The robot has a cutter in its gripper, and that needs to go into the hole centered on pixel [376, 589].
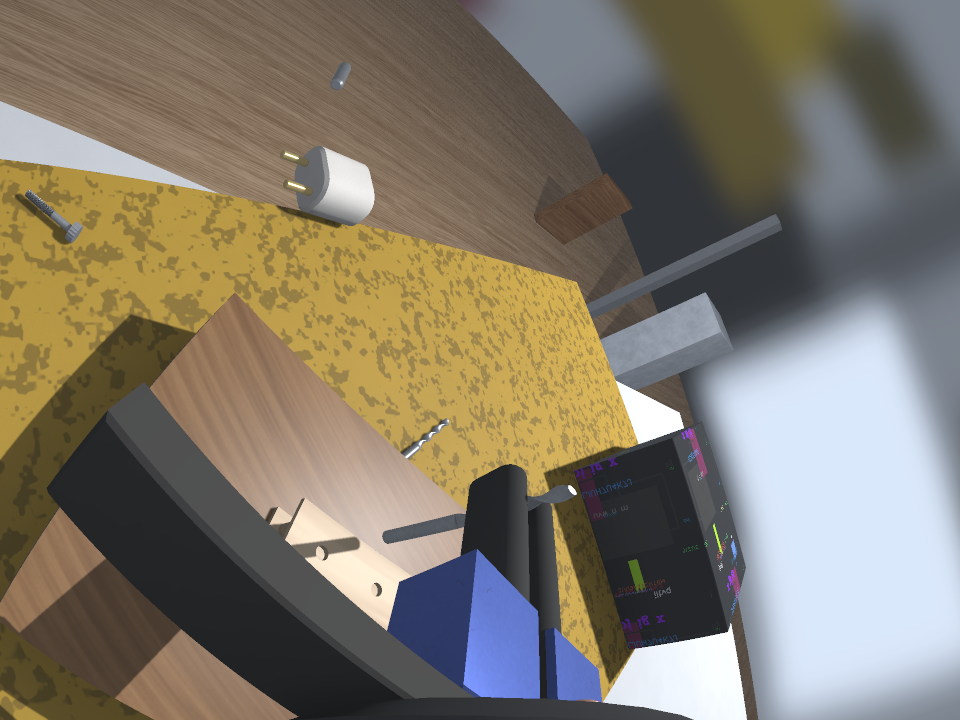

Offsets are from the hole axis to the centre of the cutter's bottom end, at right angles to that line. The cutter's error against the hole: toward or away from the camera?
Away
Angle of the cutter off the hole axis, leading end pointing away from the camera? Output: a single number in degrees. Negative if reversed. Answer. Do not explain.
-2.2
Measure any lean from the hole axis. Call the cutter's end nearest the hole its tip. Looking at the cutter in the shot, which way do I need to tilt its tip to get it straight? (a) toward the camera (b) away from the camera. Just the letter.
b
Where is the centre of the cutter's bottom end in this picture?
(386, 537)
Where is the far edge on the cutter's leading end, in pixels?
(390, 536)
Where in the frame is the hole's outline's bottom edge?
(377, 596)
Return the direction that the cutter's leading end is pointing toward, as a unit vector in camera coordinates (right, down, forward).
[-0.80, 0.37, 0.48]
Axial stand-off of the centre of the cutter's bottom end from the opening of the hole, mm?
6.9 mm
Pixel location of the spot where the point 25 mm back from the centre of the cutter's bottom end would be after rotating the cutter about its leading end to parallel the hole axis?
(453, 521)
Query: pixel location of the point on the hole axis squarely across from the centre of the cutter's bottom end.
(392, 587)
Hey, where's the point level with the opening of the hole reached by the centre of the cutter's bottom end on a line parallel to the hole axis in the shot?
(370, 540)
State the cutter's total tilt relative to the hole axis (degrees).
2.2
